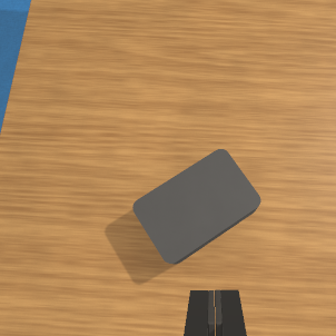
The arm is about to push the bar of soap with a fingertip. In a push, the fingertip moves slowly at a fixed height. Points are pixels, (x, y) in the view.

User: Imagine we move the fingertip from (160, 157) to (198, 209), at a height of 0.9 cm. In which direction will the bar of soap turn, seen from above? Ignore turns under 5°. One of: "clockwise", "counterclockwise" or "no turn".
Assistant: no turn
